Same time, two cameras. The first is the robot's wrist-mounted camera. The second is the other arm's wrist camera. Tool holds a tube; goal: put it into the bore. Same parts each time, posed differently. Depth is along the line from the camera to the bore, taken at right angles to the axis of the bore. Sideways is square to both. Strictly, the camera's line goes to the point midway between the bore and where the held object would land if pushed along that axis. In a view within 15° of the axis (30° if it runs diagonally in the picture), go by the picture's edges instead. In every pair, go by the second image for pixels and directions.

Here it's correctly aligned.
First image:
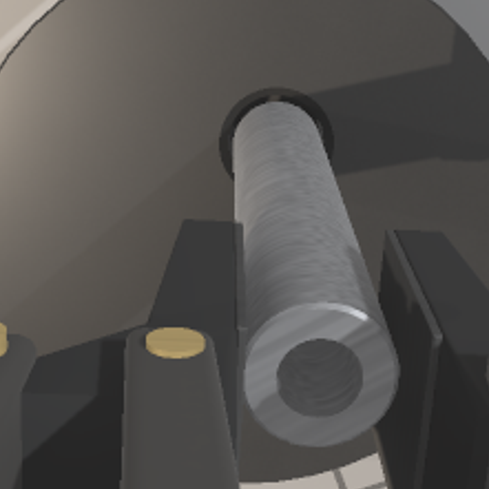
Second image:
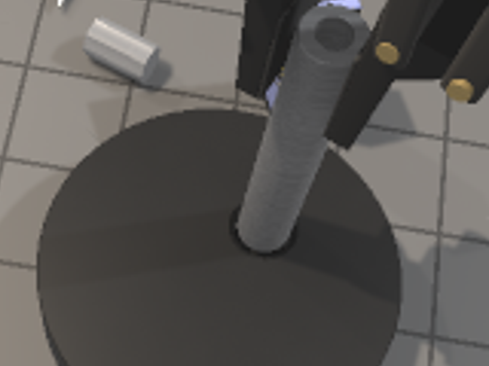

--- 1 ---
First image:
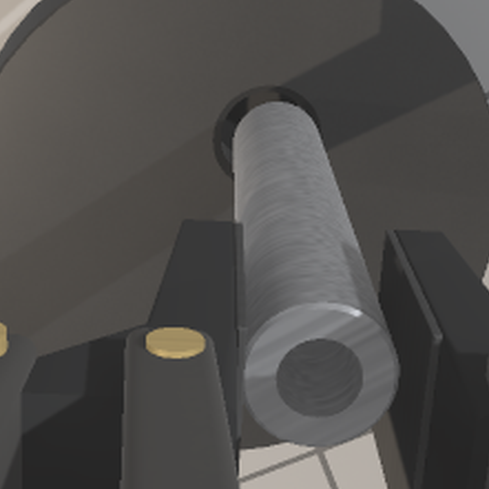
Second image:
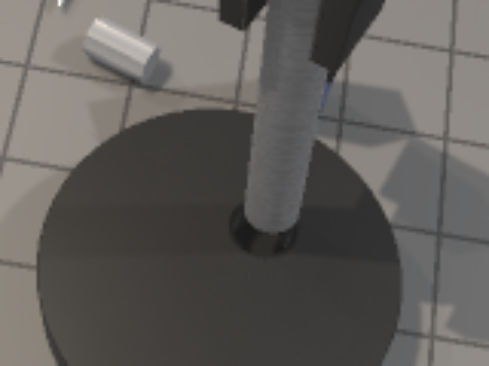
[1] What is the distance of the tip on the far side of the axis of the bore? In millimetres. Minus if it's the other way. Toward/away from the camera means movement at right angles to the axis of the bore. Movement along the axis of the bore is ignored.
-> 1.9
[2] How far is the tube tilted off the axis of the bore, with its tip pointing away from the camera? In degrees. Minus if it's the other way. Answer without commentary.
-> -6
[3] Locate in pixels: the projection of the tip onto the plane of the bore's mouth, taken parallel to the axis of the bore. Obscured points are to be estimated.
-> [266, 223]
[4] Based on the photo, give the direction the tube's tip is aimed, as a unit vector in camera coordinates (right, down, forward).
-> [0.01, 0.47, 0.88]
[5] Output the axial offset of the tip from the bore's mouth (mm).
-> 9.3

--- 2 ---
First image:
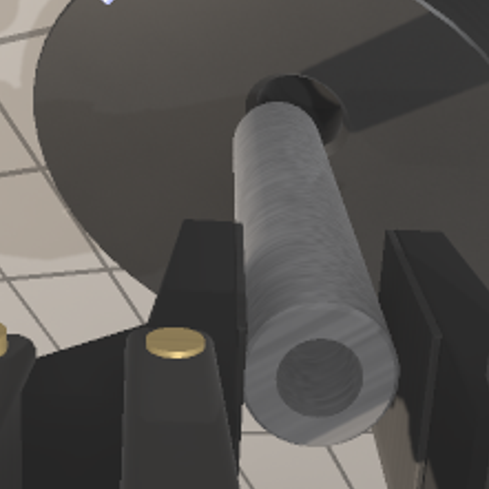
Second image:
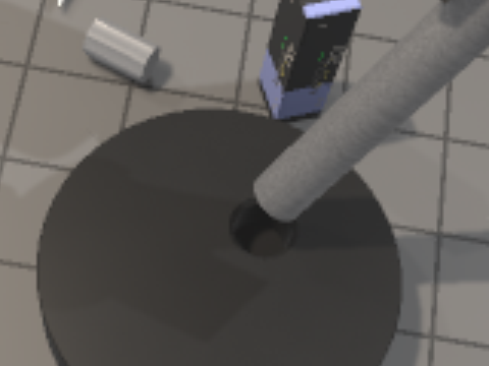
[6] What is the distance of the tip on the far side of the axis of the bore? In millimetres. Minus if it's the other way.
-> 3.8
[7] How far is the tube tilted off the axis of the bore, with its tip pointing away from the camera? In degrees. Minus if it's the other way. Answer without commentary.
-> -24
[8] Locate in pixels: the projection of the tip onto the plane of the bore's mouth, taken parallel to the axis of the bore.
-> [268, 218]
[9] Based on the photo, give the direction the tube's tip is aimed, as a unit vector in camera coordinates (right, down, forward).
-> [-0.53, 0.48, 0.70]
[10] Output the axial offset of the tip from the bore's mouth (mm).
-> 13.4

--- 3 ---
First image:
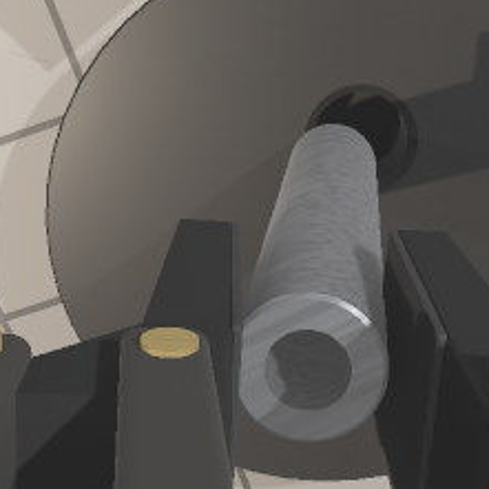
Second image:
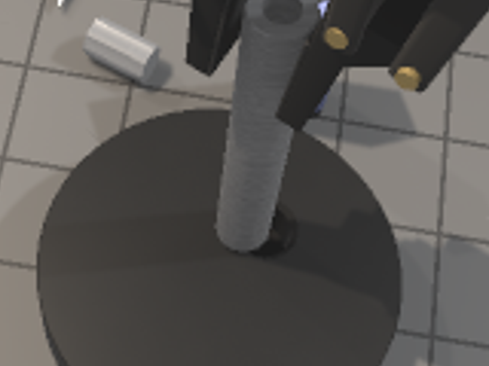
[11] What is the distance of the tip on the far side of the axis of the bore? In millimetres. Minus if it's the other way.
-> -3.4
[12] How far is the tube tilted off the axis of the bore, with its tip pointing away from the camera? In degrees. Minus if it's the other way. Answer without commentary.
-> -2
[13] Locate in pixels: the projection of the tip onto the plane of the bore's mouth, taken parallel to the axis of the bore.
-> [241, 231]
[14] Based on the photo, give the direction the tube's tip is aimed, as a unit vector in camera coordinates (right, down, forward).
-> [-0.01, 0.40, 0.92]
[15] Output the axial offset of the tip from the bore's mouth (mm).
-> 2.5

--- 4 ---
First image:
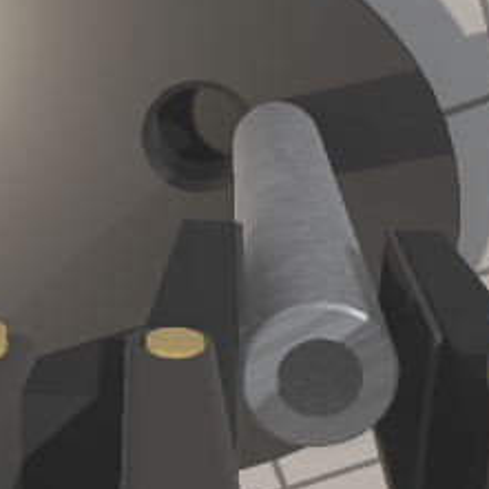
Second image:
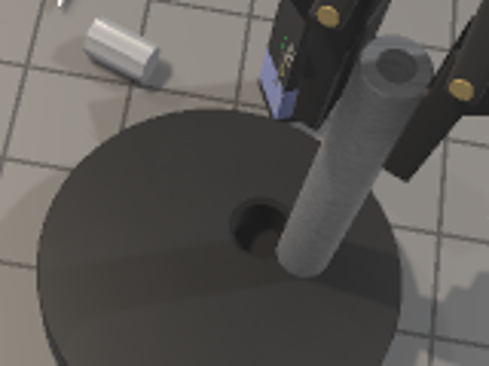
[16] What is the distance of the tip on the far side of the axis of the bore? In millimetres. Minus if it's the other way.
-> -2.9
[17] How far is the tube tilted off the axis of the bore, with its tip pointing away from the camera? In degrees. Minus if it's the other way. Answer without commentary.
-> -1
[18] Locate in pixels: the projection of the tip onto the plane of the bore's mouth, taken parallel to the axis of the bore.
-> [303, 253]
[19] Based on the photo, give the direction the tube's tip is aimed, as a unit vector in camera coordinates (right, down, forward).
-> [-0.07, 0.35, 0.94]
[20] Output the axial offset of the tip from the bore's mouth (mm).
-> 0.2

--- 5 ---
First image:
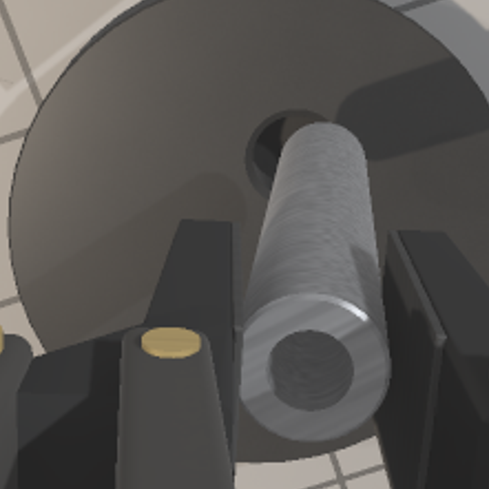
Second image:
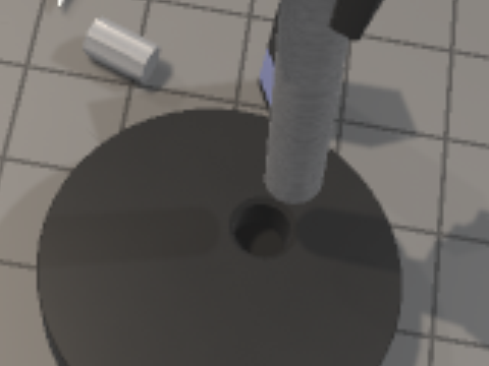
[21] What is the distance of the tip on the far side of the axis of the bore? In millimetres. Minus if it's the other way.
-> 4.8
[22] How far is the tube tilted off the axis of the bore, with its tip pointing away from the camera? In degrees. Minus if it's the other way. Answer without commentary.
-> -3
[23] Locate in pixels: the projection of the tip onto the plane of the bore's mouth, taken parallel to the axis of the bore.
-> [278, 218]
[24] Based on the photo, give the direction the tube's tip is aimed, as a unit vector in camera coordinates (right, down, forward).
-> [0.05, 0.43, 0.90]
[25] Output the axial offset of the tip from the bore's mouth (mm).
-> 25.9
